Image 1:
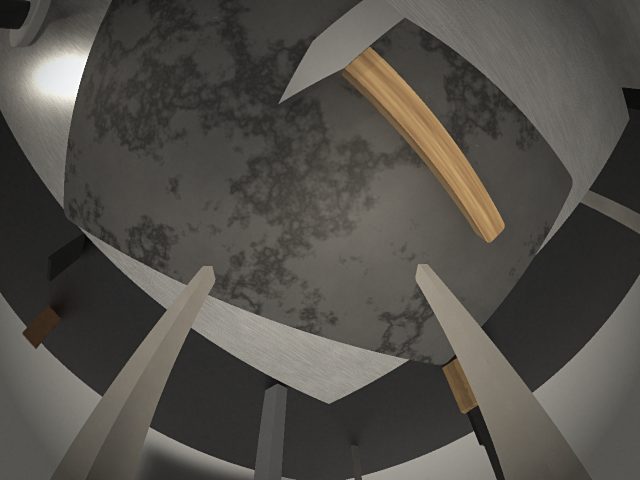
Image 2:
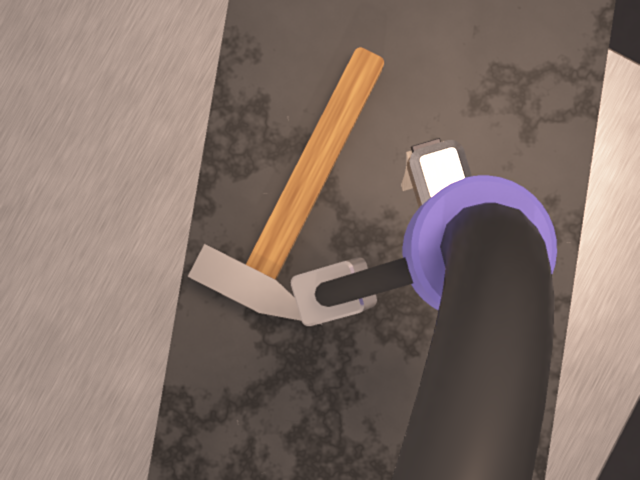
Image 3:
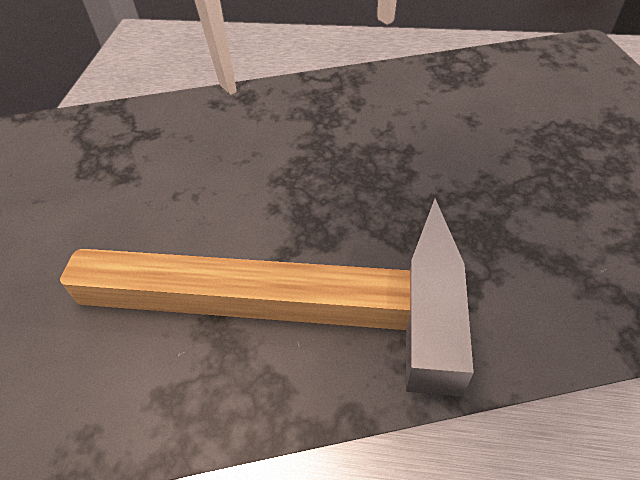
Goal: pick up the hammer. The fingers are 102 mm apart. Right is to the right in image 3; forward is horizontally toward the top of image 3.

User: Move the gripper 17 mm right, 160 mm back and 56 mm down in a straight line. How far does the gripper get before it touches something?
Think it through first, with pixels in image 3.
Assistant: Path of the gripper's tip: [312, 53] to [353, 371]
Height above the table: 89 mm to 33 mm
Nothing is in the way.
Answer: All the way
